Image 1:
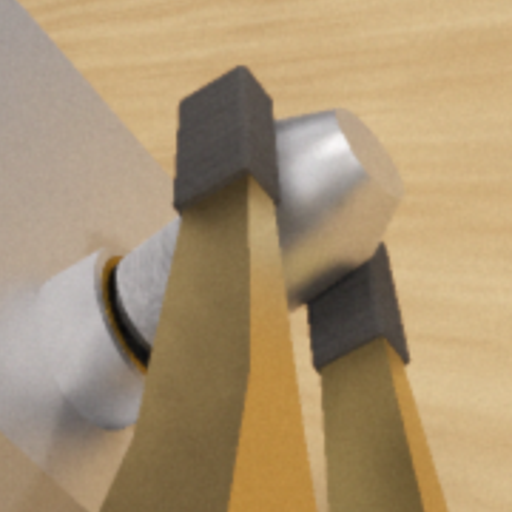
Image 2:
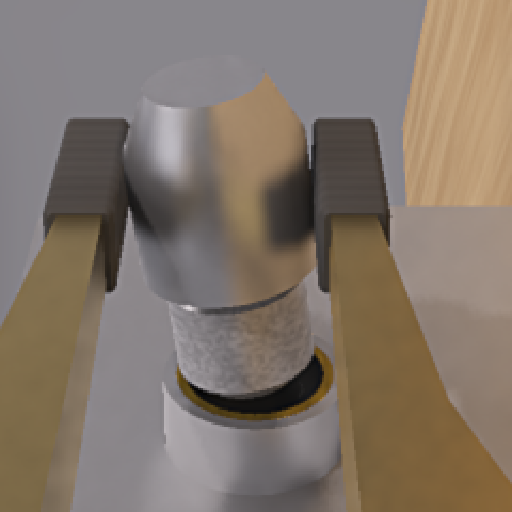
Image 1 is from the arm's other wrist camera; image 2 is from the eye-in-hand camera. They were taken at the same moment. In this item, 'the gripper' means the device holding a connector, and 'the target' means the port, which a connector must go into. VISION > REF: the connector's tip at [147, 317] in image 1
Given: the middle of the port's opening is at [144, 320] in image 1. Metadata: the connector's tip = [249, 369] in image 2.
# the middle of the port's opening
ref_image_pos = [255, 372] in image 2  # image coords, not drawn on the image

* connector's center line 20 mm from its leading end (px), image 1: [273, 224]
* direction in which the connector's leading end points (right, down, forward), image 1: [-0.76, 0.60, 0.23]
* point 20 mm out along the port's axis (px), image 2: [255, 210]
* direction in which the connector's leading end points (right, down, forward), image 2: [0.13, 0.93, 0.35]
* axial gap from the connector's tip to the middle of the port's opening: 0.8 mm
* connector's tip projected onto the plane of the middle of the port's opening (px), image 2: [249, 376]
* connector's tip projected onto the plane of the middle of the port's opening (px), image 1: [141, 320]
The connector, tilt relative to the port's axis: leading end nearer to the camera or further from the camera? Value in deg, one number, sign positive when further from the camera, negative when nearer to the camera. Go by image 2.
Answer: 0
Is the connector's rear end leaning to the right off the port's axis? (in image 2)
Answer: no
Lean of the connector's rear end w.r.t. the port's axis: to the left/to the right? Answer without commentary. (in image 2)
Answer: left
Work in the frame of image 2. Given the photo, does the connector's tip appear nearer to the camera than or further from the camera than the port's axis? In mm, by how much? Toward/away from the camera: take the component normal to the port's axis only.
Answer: nearer, 0.6 mm
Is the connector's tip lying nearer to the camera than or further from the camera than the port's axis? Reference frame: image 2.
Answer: nearer
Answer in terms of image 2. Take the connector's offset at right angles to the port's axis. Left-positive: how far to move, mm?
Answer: -0.6 mm
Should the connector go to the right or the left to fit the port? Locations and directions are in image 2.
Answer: It should go to the right.
